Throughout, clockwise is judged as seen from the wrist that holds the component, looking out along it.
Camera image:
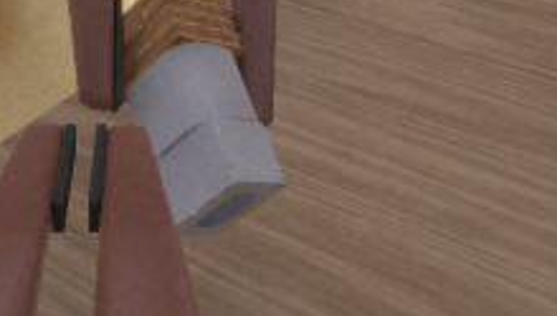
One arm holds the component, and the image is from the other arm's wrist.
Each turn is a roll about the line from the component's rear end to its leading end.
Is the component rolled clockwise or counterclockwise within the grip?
counterclockwise
